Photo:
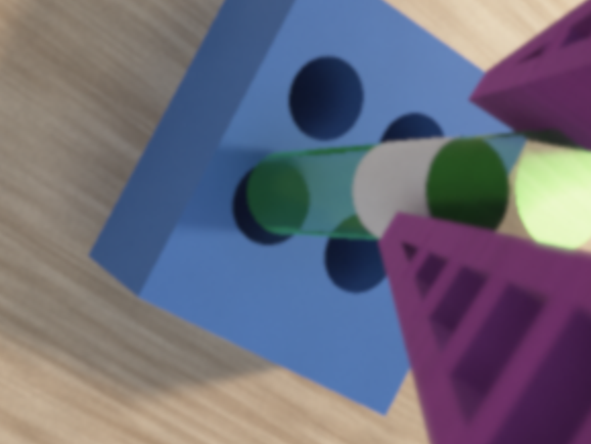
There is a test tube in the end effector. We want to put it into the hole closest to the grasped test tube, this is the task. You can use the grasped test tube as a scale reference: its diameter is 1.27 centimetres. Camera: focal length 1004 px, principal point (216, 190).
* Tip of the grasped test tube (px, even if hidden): (280, 192)
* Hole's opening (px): (271, 203)
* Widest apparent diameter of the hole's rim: 85 px
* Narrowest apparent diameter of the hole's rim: 76 px
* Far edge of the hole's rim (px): (306, 216)
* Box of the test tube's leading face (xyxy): [248, 156, 311, 229]
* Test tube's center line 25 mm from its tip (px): (376, 191)
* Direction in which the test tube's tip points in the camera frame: [-0.46, 0.01, 0.89]
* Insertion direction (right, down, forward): [-0.37, -0.15, 0.92]
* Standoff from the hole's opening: 1 mm
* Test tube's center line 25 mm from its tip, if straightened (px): (361, 222)
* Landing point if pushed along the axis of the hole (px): (276, 191)

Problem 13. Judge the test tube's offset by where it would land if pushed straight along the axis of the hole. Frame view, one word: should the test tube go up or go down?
down

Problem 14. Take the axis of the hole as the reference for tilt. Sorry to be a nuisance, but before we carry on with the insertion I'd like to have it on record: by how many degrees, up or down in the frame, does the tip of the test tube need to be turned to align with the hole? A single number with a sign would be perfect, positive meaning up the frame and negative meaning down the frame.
+10°

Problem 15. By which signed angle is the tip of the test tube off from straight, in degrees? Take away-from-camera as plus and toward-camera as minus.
-2°

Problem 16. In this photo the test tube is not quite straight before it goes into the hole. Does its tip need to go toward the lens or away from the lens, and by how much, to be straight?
Away from the lens, 2°
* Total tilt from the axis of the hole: 11°
